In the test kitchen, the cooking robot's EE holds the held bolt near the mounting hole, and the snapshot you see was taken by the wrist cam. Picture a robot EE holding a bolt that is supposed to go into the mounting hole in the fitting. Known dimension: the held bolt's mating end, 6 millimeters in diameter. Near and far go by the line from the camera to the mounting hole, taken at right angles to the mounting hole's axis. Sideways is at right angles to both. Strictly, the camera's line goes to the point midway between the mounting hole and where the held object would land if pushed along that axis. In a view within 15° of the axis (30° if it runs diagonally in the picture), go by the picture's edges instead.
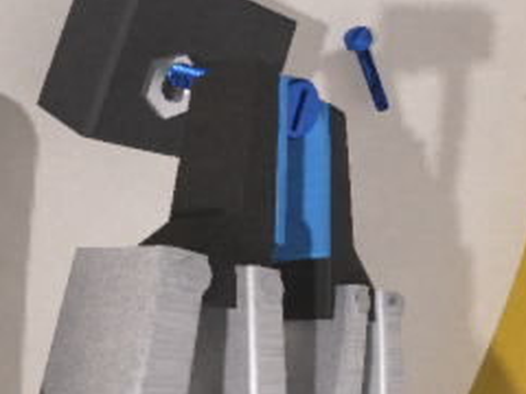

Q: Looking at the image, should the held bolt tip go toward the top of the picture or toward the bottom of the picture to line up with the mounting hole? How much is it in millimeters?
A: Down, 3 mm
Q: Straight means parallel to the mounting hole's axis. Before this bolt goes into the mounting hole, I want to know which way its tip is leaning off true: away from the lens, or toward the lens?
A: Away from the lens
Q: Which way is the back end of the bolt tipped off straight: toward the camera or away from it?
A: The back end is tipped toward the camera.
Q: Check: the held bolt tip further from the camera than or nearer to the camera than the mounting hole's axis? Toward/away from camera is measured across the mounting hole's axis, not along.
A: Nearer
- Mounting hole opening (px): (175, 87)
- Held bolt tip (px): (178, 74)
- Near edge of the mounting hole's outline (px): (164, 82)
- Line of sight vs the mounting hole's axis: 38°
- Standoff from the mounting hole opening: 3 mm
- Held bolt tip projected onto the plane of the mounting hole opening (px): (172, 71)
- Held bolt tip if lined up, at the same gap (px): (181, 89)
